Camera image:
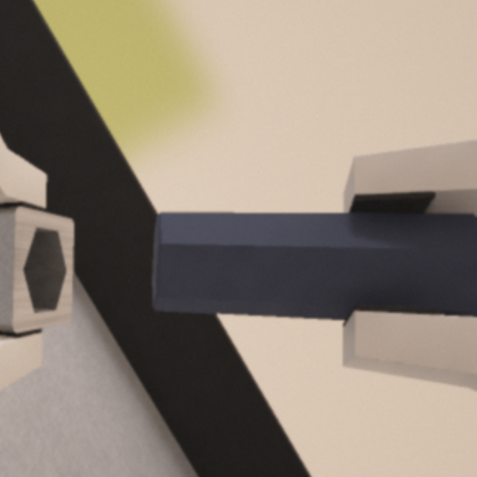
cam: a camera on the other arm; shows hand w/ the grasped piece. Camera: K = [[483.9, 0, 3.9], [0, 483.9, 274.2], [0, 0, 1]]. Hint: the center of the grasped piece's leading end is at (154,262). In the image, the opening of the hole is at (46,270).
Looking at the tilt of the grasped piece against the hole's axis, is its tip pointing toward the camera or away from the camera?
Toward
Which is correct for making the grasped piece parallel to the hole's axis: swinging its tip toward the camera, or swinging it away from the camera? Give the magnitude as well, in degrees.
Away, 17°
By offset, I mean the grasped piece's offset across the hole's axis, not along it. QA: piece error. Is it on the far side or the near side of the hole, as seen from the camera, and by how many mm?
Far side, 6.0 mm
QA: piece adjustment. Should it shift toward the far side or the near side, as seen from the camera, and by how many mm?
Near side, 6.0 mm
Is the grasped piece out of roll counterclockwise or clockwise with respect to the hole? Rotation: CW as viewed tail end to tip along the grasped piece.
Clockwise
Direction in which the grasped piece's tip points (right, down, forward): [-0.97, -0.04, 0.25]
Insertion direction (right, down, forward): [-0.85, -0.03, 0.53]
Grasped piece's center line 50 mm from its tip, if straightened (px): (387,265)
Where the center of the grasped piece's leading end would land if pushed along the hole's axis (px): (55,261)
